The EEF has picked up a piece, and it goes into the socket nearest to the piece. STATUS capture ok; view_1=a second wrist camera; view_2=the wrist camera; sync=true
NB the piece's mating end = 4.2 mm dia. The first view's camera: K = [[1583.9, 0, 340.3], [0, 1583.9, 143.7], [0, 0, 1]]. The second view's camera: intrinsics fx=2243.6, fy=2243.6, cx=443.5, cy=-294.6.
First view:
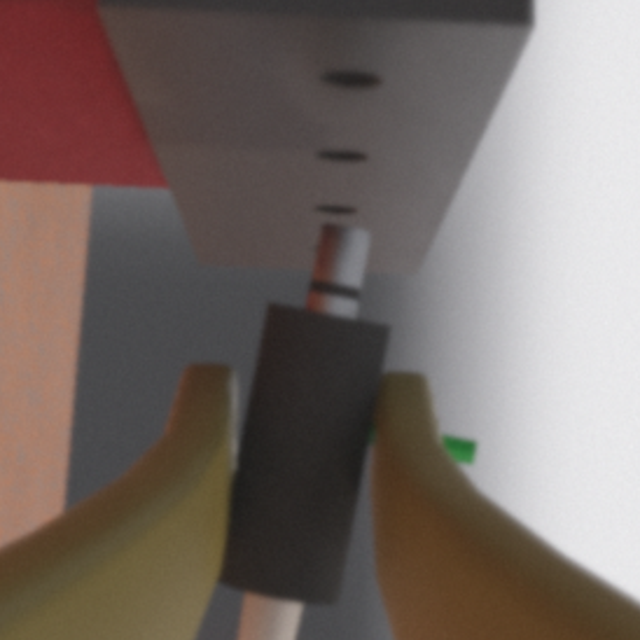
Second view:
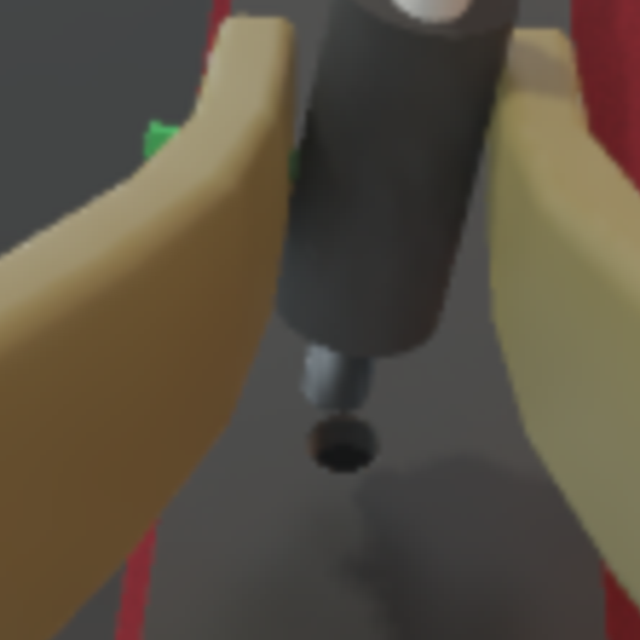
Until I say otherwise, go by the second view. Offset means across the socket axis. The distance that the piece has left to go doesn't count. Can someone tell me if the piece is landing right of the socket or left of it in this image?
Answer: It's landing left of it.
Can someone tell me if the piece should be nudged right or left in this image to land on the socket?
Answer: It should be nudged right.
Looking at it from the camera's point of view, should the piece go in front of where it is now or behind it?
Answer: behind
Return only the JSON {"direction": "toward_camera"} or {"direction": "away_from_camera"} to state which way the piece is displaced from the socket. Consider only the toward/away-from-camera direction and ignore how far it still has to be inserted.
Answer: {"direction": "toward_camera"}
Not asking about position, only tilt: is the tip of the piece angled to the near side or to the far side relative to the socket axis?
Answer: Near side
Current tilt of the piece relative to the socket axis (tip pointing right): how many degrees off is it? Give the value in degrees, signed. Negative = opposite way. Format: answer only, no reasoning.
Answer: -9
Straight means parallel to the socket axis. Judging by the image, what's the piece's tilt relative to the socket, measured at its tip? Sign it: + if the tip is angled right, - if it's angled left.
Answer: -9°
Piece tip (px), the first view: [346, 227]
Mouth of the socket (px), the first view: [341, 156]
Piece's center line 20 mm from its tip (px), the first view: [300, 464]
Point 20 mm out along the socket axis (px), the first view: [331, 390]
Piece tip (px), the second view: [334, 390]
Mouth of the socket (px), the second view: [344, 443]
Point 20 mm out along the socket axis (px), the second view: [351, 215]
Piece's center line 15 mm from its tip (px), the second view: [379, 197]
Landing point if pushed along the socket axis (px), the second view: [332, 459]
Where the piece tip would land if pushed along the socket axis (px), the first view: [349, 153]
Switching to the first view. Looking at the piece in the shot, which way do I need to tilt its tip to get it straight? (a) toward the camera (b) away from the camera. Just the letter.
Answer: b
